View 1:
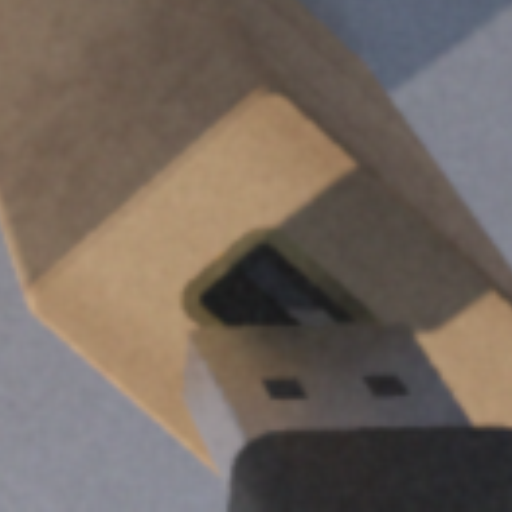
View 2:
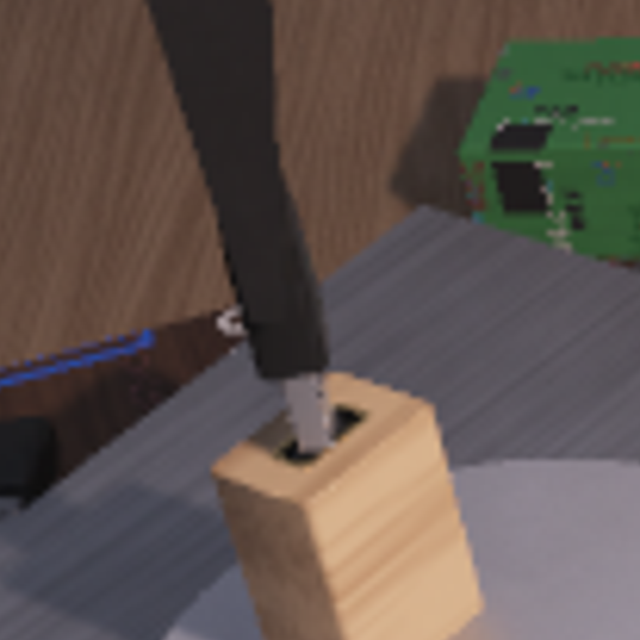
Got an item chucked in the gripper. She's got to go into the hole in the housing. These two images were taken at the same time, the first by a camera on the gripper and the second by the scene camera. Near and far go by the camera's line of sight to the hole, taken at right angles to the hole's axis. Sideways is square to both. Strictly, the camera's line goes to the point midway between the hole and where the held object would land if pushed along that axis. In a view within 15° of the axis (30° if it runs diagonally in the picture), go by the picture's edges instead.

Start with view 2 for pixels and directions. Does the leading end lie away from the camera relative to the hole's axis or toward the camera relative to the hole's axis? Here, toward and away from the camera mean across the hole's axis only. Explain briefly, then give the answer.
View 2: leading end at [315, 427], hole at [320, 435]
View 1: leading end at [293, 359], hole at [306, 337]
Let g be the gap along the axis, d the offset away from view 2's camera, and s the offset to the right in view 2
s ≈ -0.3 mm
In view 2 it looks 1.1 mm out along the axis: 0.84 g + 0.54 d = 1.1
In view 1 it looks -1.1 mm across the axis (right is positive): 0.93 d - 0.37 s = -1.1
Solving: g = 2.1 mm, d = -1.3 mm
Answer: toward
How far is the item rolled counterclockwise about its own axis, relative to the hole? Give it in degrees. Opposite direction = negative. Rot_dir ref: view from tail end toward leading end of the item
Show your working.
Across its leading end, its midline runs from [299, 430] to [332, 424]
Matched to the hole, that would run from [303, 423] to [328, 431]
So it's rolled about 44° counterclockwise
Answer: 44
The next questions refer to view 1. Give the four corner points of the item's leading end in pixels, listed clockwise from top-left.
[186, 325], [407, 319], [399, 392], [180, 397]
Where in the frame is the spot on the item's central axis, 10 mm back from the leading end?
[361, 479]
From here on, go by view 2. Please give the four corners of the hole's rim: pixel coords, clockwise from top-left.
[275, 455], [337, 406], [365, 416], [304, 465]
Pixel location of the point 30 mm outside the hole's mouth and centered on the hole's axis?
[265, 242]
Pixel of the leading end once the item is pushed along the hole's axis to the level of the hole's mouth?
[319, 441]
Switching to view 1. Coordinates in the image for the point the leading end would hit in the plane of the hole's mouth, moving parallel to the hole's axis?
[281, 334]
